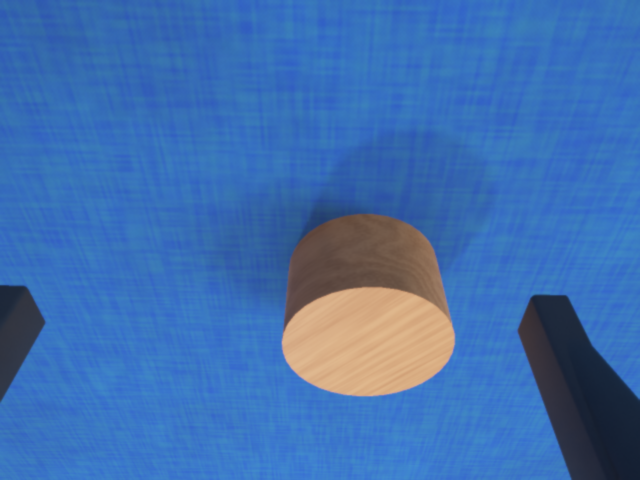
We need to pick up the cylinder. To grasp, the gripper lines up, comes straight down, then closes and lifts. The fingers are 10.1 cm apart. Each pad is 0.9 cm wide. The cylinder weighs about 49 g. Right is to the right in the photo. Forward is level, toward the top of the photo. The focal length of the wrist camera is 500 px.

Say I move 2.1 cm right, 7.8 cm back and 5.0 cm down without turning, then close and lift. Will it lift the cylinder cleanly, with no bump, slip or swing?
No

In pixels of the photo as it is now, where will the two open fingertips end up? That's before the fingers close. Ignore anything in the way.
(224, 347) and (487, 352)

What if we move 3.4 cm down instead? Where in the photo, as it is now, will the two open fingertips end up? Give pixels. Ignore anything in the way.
(97, 206) and (484, 213)

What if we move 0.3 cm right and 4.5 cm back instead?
(111, 419) and (491, 426)

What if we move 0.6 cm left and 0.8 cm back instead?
(24, 329) and (485, 337)

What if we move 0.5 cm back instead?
(46, 320) and (516, 328)

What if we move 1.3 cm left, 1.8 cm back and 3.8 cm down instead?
(73, 247) and (421, 253)

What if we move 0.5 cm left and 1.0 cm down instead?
(38, 270) and (489, 278)
